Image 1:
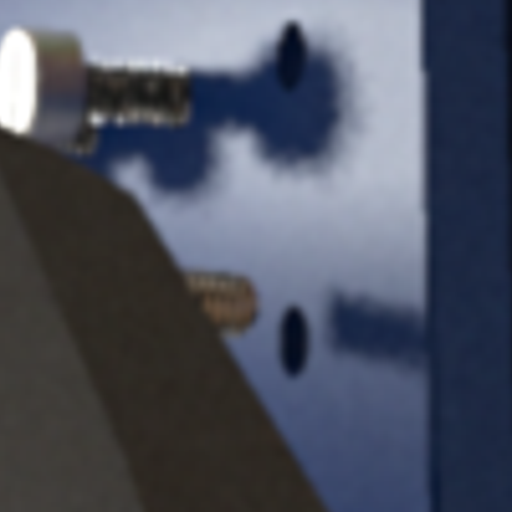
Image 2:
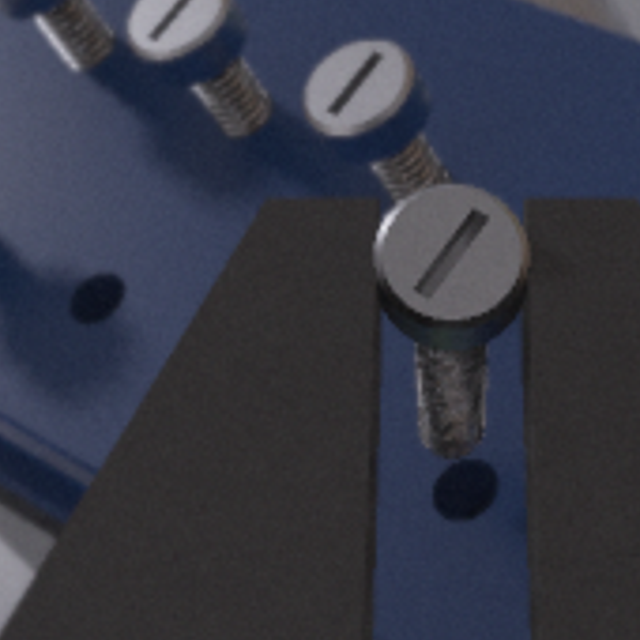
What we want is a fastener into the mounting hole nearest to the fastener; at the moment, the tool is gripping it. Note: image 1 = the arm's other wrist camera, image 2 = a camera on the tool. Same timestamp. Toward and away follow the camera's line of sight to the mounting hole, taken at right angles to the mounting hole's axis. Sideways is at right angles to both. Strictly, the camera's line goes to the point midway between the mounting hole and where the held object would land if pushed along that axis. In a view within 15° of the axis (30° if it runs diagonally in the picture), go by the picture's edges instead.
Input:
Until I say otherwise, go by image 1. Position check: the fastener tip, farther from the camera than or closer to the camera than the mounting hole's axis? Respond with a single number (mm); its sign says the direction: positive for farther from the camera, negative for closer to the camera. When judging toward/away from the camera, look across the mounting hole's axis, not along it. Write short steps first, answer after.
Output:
Image 1: leading end at [235, 305], mounting hole at [293, 341]
Image 2: leading end at [451, 428], mounting hole at [465, 489]
Let g be the gap along the axis, d the offset away from image 1's camera, and s the offset downward in image 1
s ≈ -2.0 mm
In image 1 it looks 3.4 mm out along the axis: 0.9 g + 0.43 d = 3.4
In image 2 it looks 3.4 mm out along the axis: 0.59 g + 0.76 d - 0.25 s = 3.4
Solving: g = 3.1 mm, d = 1.4 mm
So: 1.4
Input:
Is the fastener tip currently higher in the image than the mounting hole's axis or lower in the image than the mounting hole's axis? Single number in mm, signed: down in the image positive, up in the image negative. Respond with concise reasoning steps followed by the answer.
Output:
Leading end at [235, 305], mounting hole at [293, 341]
Gap along the axis ≈ 3.2 mm
Pushed straight in, it lands at [284, 307]
Its miss has a component of 34.1 px up in the image
Scale that way ≈ 17.06 px/mm
Offset = 34.1 / 17.06 = 2.0 mm
So: -2.0
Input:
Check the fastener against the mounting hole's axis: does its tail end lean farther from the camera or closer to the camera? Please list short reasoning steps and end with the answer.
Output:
If it were straight, the fastener would be seen about 66° from end-on
It's seen about 40° from end-on
Its tail end leans 66 - 40 = 26° closer to the camera, so its leading end points farther from the camera
So: closer
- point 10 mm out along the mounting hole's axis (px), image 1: [134, 337]
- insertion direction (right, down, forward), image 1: [0.95, 0.06, 0.30]
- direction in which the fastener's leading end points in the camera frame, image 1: [0.73, 0.10, 0.68]
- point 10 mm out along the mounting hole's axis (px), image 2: [404, 405]
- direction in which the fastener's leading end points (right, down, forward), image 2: [0.00, 0.40, 0.92]
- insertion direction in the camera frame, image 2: [0.35, 0.60, 0.72]
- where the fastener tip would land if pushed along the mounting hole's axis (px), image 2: [470, 454]
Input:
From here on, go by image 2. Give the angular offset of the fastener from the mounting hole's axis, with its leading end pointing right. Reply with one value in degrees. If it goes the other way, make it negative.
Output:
-9
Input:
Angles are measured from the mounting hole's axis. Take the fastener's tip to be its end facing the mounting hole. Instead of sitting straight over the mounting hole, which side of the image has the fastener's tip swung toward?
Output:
Left
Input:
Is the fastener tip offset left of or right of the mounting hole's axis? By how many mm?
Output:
1.5 mm right
